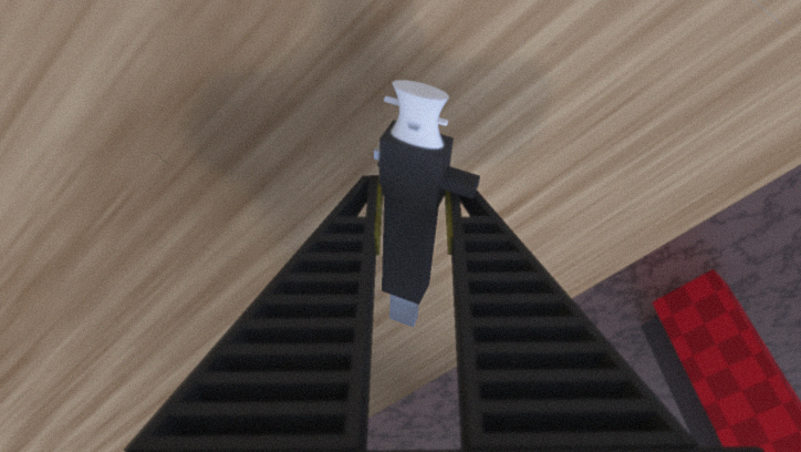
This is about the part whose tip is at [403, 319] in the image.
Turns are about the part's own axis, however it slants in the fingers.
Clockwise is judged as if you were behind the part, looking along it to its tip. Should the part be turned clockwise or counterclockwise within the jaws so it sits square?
counterclockwise
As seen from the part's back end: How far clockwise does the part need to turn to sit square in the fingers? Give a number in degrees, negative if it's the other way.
-22.2
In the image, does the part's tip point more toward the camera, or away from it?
away
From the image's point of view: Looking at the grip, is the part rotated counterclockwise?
no
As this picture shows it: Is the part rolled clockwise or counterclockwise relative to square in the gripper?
clockwise
